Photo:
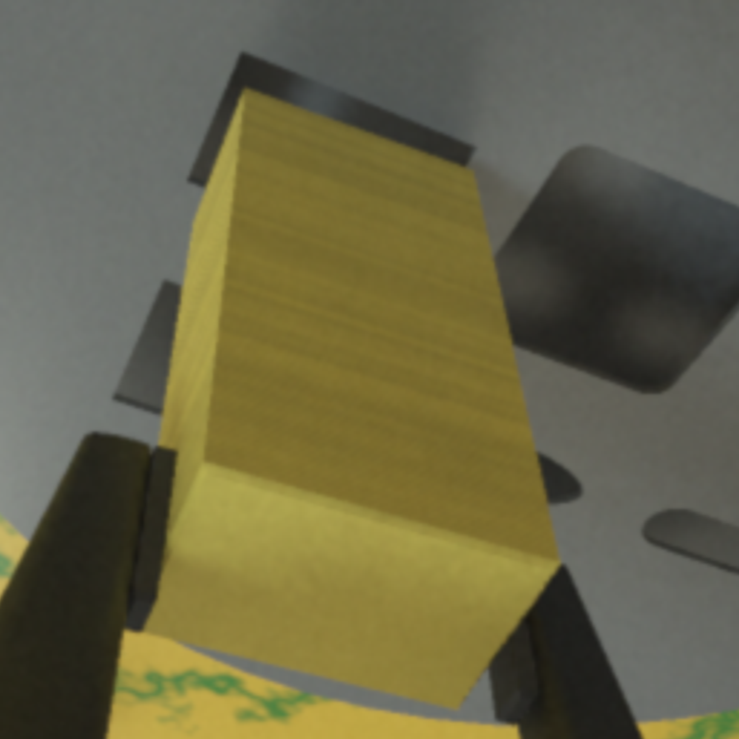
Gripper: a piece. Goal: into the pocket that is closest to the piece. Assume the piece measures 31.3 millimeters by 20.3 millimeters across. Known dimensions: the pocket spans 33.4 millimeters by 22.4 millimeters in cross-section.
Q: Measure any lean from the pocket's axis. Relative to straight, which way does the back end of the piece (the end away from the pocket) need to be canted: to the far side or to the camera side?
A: Far side
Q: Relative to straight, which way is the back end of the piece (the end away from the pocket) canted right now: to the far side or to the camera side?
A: Camera side
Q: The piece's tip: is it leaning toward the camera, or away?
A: away
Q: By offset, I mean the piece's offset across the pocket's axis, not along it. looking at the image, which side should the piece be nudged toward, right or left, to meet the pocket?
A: left
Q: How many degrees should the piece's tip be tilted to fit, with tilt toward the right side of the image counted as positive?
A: 4°
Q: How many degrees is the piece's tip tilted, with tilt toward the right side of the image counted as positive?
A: -4°
